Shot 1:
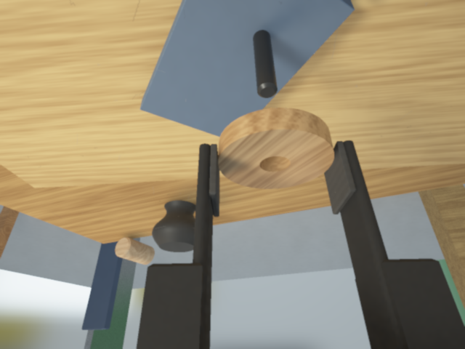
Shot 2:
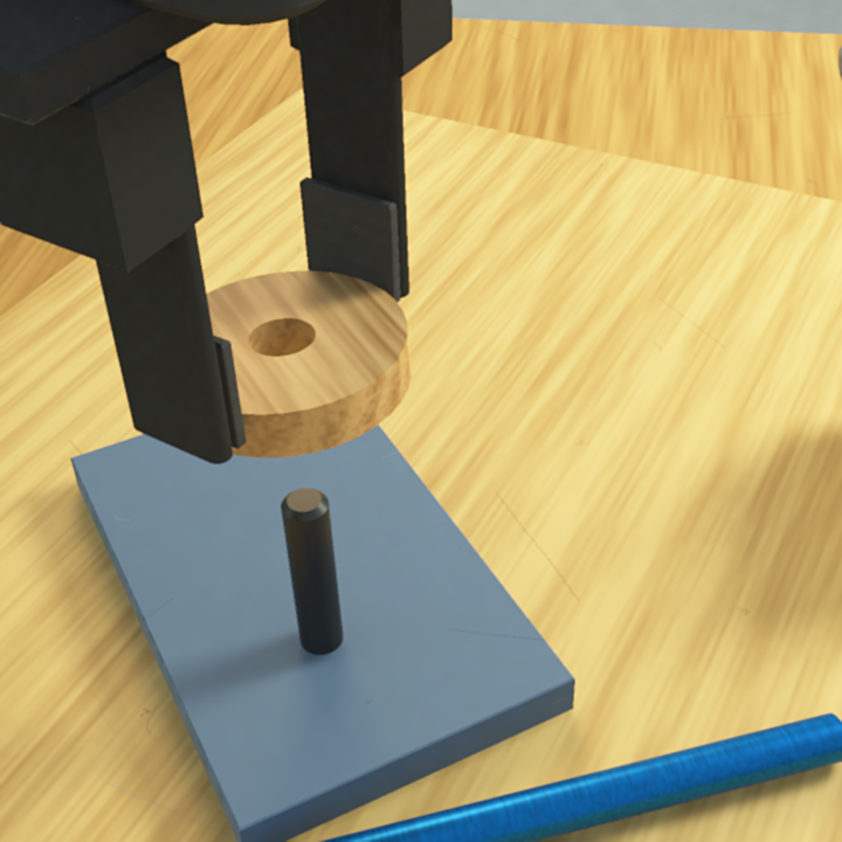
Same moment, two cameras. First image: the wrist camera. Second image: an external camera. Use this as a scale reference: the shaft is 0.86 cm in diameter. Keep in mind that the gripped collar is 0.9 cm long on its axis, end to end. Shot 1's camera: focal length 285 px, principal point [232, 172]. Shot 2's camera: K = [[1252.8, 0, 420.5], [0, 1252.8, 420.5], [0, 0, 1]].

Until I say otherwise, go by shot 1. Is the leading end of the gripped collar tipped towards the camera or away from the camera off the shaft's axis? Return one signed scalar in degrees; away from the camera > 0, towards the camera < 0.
-2

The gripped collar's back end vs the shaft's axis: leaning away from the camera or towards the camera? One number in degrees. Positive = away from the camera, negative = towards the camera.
2

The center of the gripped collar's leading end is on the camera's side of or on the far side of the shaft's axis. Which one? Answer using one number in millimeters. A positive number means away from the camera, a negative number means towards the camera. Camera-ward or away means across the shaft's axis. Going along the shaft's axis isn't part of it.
0.0

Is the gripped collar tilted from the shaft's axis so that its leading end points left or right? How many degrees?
Right, 1 degree

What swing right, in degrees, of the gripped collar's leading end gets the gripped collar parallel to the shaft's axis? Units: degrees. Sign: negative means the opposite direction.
-1

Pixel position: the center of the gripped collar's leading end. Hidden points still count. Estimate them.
[273, 144]

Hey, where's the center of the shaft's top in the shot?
[267, 92]

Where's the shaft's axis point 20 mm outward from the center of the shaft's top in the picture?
[271, 129]

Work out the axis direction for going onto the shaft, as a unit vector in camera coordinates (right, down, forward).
[-0.01, -0.85, 0.52]

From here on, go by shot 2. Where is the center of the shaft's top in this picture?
[304, 499]

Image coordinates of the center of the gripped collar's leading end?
[288, 380]

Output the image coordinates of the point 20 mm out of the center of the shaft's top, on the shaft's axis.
[293, 412]

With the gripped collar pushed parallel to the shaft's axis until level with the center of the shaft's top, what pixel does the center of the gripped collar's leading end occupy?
[303, 499]

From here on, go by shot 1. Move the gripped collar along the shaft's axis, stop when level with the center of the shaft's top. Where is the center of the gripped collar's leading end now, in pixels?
[267, 92]
